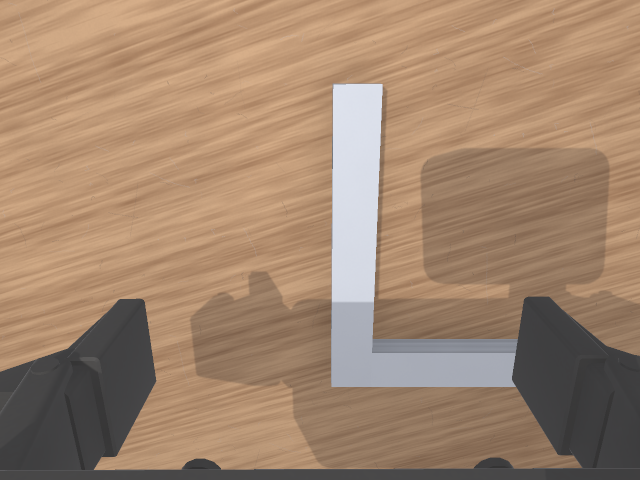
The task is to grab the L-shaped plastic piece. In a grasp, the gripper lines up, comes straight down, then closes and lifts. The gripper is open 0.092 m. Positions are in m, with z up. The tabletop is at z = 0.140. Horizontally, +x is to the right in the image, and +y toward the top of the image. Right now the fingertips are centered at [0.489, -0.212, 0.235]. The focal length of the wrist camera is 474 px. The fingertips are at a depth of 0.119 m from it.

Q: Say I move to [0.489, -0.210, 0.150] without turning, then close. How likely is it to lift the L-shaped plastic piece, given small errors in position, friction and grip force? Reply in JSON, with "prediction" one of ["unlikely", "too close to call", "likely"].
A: {"prediction": "too close to call"}

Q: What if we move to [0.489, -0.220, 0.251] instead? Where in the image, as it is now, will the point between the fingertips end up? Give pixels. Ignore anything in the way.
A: [335, 408]

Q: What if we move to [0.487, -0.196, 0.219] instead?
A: [324, 258]

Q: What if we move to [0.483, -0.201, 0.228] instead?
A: [310, 289]

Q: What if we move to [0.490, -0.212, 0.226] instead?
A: [338, 324]
